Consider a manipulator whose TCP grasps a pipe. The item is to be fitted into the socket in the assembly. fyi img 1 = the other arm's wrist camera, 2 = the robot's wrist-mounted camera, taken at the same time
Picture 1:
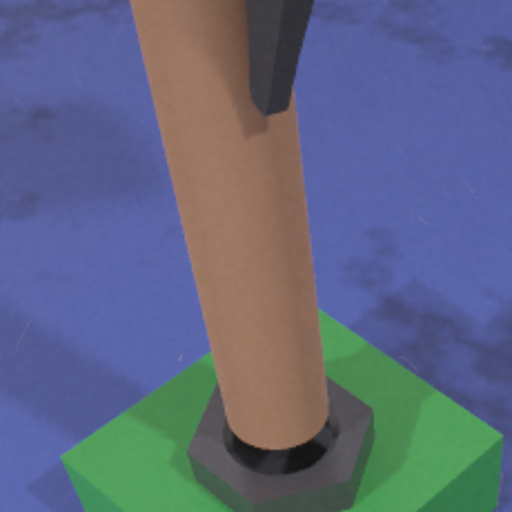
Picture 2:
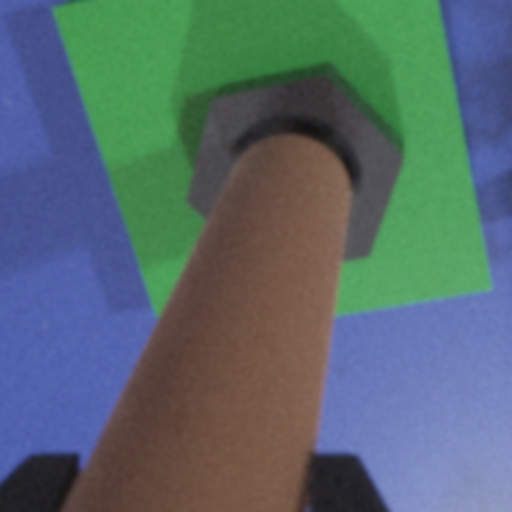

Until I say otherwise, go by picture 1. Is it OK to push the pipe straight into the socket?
Yes. It's lined up and straight, so push it straight in.
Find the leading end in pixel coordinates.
(277, 410)
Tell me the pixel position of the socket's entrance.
(281, 429)
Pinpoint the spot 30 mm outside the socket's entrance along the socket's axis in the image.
(265, 340)
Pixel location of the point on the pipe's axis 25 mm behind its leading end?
(264, 333)
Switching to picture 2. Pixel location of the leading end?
(289, 193)
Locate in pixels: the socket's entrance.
(293, 180)
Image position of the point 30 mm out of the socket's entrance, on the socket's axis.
(274, 240)
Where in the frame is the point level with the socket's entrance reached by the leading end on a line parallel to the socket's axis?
(293, 180)
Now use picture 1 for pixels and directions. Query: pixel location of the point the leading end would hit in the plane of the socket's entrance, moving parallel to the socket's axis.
(281, 430)
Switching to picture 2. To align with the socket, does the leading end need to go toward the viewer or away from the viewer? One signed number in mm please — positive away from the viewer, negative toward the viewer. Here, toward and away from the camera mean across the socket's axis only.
0.0
